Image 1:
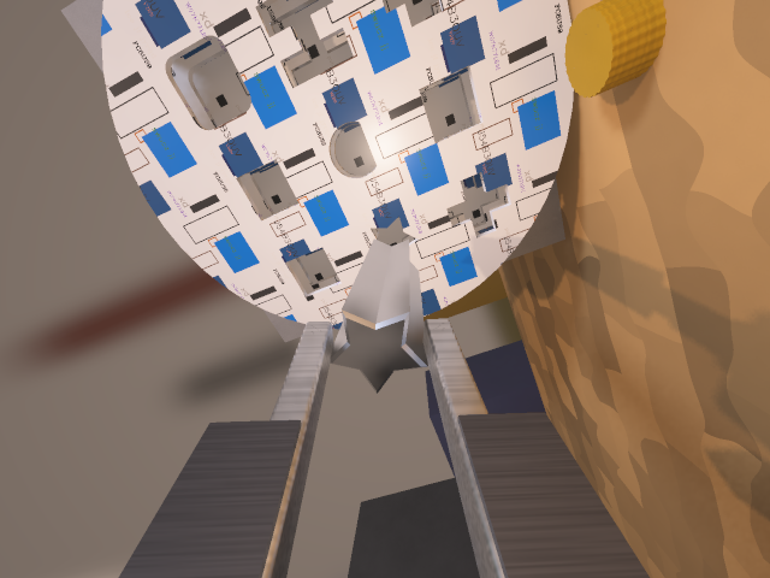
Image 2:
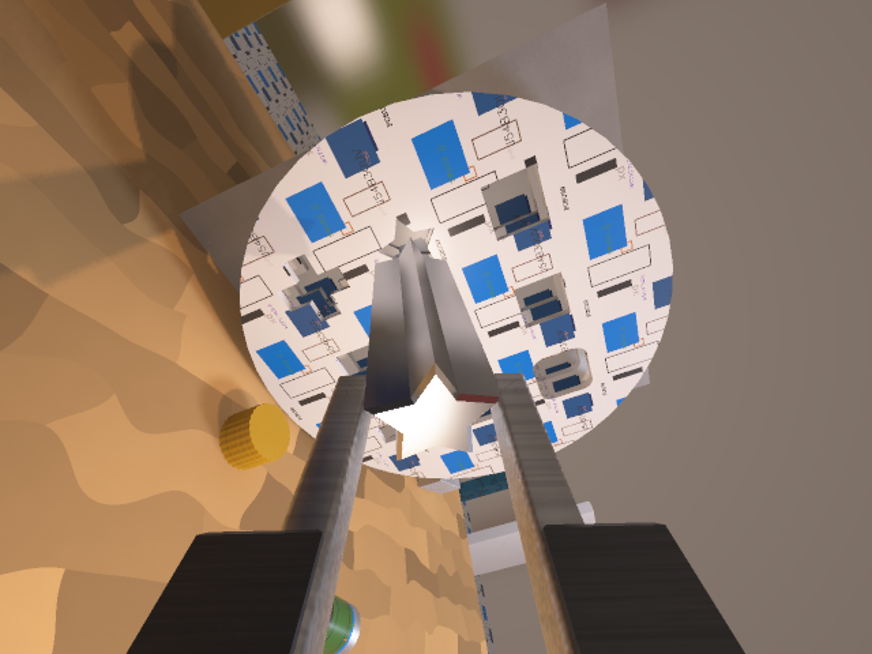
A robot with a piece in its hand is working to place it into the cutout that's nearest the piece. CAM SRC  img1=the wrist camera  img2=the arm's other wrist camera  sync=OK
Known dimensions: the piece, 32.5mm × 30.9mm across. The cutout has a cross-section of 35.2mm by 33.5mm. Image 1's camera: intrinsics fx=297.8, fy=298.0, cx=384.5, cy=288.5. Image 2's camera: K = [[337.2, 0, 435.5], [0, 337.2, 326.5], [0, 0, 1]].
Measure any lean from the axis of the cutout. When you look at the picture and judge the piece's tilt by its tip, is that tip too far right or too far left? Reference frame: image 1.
The tip is too far right.

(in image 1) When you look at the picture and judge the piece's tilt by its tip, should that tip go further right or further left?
The tip should go further left.

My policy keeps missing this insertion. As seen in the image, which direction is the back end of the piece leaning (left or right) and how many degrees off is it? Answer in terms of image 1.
Left, 4.4 degrees

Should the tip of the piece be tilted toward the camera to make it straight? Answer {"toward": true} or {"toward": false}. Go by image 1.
{"toward": true}

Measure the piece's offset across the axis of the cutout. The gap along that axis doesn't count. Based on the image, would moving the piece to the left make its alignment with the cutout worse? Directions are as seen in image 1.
Yes

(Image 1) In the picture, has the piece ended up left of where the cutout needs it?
Yes

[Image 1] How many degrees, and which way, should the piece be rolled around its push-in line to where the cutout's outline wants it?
22.1° counterclockwise.

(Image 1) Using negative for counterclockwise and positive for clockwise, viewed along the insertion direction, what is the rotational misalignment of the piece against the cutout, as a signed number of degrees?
+22.1°

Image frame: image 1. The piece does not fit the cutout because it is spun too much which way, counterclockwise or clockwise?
clockwise
